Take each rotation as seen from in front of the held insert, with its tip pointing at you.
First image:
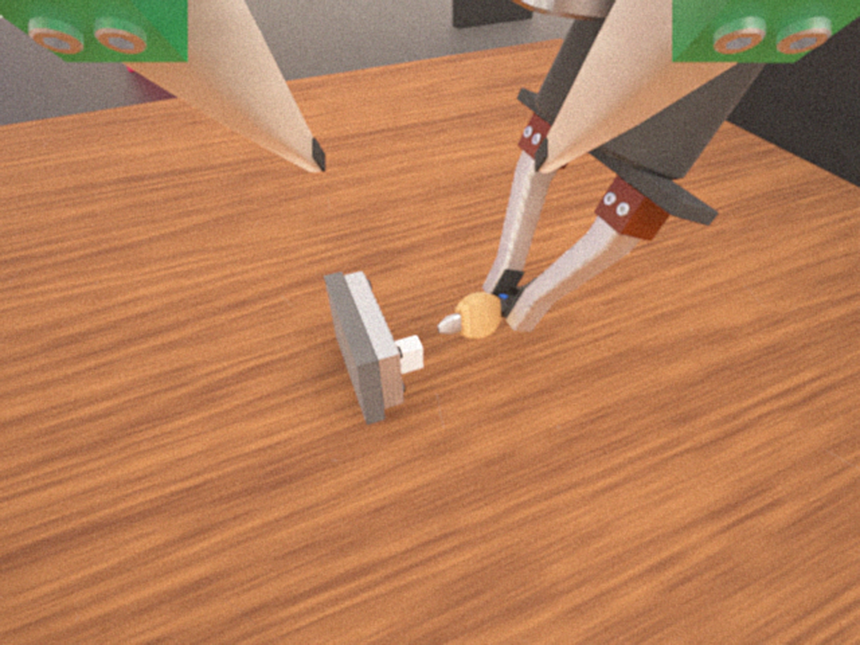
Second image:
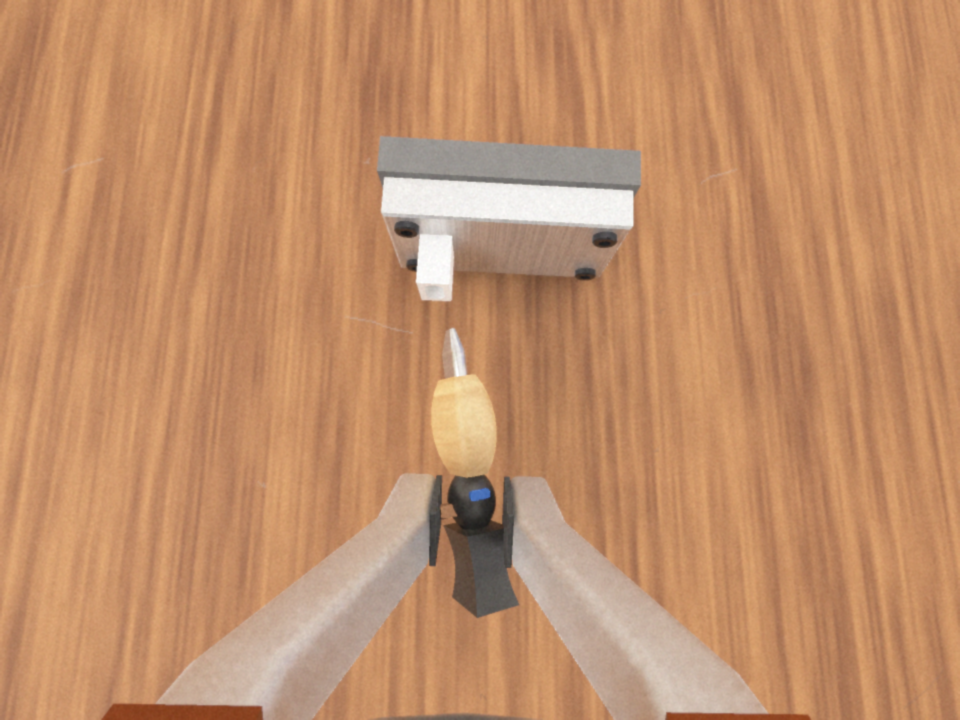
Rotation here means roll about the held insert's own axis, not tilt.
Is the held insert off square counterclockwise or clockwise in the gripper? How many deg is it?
counterclockwise, 22 degrees
